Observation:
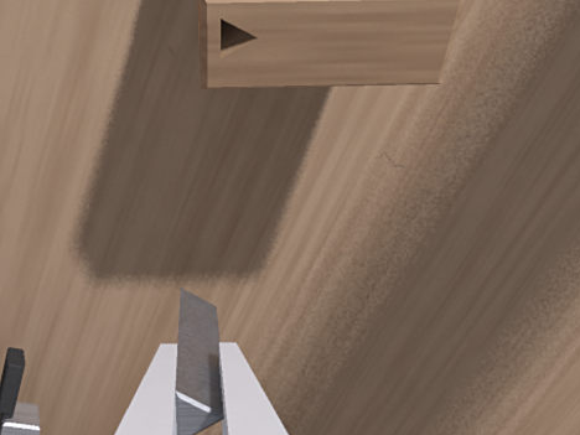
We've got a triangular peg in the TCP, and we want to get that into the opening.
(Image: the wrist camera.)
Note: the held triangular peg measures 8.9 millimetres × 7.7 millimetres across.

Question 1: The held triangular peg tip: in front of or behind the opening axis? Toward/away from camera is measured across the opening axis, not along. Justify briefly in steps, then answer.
Tip at (192, 306), opening at (233, 38)
Gap along the axis ≈ 72.0 mm
Pushed straight in, it lands at (188, 96)
Its miss has a component of 55.5 px away from the viewer
Scale that way ≈ 3.39 px/mm
Offset = 55.5 / 3.39 = 16.4 mm
Final answer: behind
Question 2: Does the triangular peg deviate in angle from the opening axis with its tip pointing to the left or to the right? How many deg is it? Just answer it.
left, 1°
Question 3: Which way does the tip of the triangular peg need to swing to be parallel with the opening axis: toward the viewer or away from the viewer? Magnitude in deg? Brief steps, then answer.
If it were straight, the triangular peg would be seen about 51° from end-on
It's seen about 16° from end-on
Its rear end leans 51 - 16 = 35° toward the viewer, so its tip points away from the viewer
Final answer: toward, 35°
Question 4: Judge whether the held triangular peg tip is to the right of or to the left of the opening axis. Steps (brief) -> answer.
Tip at (192, 306), opening at (233, 38)
Gap along the axis ≈ 72.0 mm
Pushed straight in, it lands at (188, 96)
Its miss has a component of 46.6 px to the left
Scale that way ≈ 3.86 px/mm
Offset = 46.6 / 3.86 = 12.1 mm
Final answer: left
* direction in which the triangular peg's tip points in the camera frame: [-0.02, -0.37, 0.93]
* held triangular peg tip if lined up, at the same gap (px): (248, 252)
